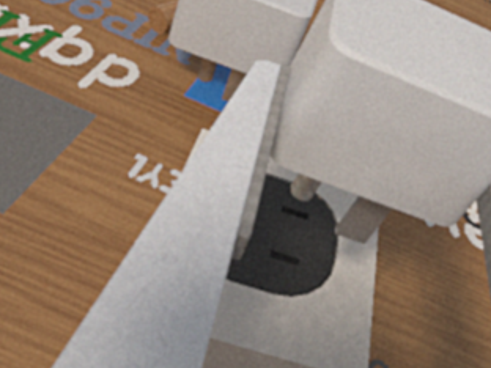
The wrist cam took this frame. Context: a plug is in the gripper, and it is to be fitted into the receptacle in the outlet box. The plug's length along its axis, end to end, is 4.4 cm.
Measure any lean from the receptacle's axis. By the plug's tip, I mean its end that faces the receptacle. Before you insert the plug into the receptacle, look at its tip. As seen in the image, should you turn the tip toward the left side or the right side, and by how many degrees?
The right side, 5 degrees

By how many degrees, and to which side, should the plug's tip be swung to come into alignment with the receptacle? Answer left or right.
5 degrees, right

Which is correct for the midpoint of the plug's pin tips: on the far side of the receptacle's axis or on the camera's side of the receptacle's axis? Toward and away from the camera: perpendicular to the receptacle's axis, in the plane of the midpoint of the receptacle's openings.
Camera's side

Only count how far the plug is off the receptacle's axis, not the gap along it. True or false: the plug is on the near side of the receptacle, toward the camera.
True
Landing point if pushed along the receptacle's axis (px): (293, 268)
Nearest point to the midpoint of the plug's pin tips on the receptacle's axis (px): (299, 161)

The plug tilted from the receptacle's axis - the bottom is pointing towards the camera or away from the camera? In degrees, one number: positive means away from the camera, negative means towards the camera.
0
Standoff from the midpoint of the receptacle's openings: 22.3 mm
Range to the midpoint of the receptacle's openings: 14.9 cm
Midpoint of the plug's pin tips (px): (328, 201)
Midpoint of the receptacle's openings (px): (268, 227)
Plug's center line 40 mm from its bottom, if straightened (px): (408, 48)
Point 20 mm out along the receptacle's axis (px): (296, 168)
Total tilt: 5 degrees
